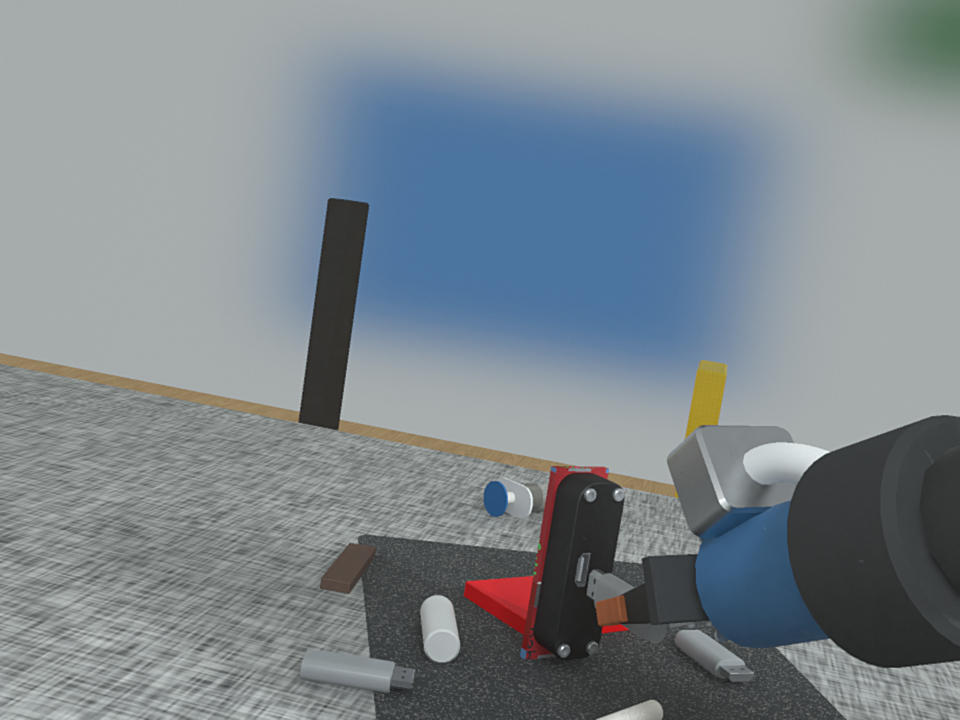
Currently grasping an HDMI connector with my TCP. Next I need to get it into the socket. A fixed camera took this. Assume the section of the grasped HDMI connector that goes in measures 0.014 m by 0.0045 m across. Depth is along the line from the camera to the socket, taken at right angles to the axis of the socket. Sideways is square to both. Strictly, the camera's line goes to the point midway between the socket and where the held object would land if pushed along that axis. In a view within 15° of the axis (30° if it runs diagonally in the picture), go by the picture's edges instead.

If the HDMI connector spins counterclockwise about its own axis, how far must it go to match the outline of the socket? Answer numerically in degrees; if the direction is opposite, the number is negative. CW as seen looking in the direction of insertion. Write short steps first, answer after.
Across its tip, its midline runs from (589, 598) to (593, 569)
Matched to the socket, that would run from (589, 598) to (594, 569)
So it's rolled about 2° counterclockwise
Answer: -2
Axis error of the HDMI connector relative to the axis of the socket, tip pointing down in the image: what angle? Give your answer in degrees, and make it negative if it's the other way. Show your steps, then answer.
Tip at (591, 583)
30 mm back along its center line: (633, 609)
If it were straight, that would be at (634, 608)
The difference has a component of 1.3 px down in the image
At about 2.34 px/mm, that's 1.3 / 2.34 = 0.6 mm
Its rear end leans asin(0.6 / 30) = 1° that way, so its tip points up in the image
Answer: -1
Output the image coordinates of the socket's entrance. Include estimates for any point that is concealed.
(582, 569)
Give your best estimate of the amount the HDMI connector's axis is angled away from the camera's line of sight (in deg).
44
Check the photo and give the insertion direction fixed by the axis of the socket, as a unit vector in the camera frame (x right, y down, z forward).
[-0.53, -0.19, 0.83]
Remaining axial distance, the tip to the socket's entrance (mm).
8.9 mm
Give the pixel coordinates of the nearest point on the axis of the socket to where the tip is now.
(593, 576)
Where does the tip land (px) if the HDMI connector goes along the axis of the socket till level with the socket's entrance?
(580, 577)
